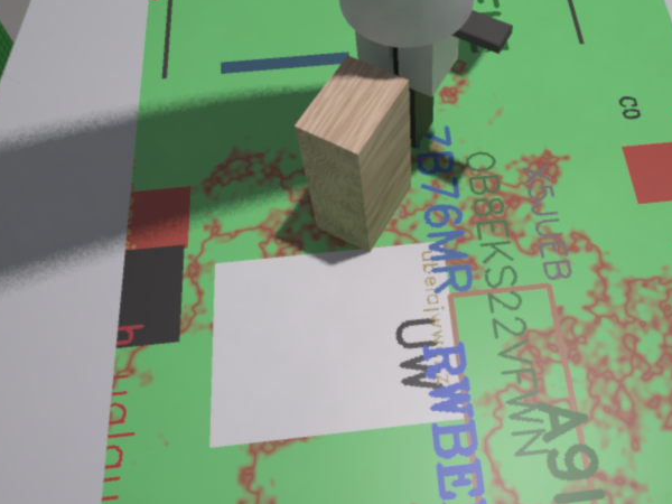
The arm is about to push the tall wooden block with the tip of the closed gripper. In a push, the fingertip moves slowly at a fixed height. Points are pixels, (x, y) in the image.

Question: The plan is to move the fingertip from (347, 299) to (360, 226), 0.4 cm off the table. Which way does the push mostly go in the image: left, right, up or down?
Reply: up

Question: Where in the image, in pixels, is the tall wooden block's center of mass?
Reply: (359, 159)

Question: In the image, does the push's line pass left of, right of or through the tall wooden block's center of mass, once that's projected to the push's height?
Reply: Through it

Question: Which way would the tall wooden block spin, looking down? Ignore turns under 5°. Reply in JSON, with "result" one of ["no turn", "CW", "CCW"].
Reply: {"result": "no turn"}
